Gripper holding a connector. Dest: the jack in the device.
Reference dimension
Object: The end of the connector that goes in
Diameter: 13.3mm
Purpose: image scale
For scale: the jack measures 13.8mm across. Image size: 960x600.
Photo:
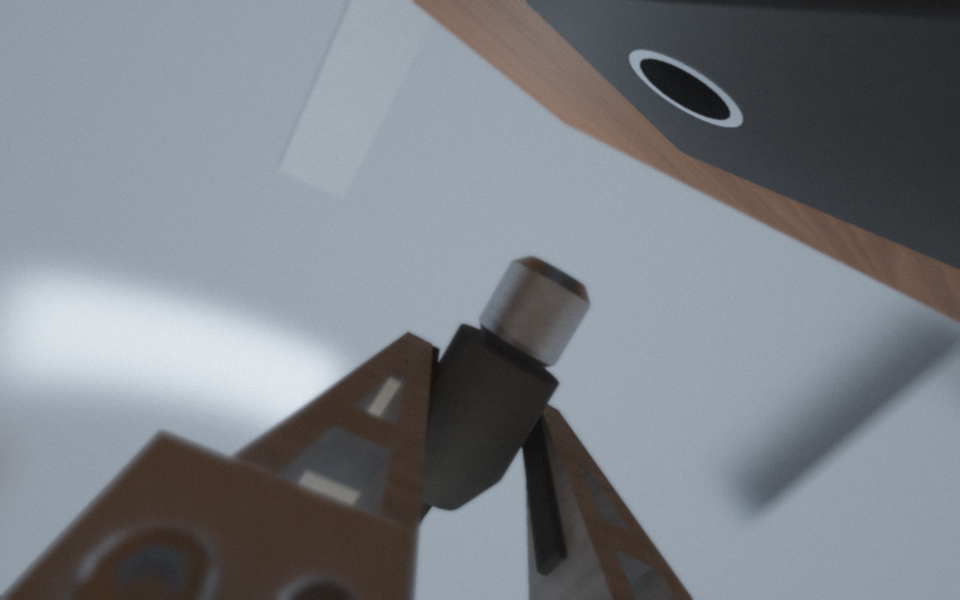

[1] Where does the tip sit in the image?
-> (557, 271)
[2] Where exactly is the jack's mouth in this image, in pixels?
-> (683, 90)
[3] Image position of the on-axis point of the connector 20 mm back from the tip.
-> (489, 386)
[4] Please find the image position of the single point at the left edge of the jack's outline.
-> (639, 62)
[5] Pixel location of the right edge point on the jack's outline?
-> (728, 118)
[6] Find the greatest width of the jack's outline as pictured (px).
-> 105
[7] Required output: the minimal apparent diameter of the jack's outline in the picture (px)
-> 32
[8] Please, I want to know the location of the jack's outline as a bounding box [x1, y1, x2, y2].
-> [639, 58, 730, 119]
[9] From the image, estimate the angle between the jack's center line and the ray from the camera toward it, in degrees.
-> 75
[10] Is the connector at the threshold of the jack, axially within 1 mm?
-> no
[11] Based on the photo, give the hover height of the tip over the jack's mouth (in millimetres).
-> 28.7
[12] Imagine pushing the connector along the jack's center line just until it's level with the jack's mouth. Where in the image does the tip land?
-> (693, 86)
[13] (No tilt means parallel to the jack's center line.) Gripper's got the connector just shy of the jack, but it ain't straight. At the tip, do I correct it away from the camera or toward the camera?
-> Toward
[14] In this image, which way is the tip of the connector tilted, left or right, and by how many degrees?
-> Left, 6 degrees
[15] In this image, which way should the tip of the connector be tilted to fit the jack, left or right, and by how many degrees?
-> Right, 6 degrees
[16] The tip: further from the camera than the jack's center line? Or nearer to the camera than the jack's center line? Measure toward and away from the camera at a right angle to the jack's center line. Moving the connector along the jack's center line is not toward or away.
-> nearer
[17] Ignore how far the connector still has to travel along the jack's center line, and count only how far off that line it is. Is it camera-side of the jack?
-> Yes.
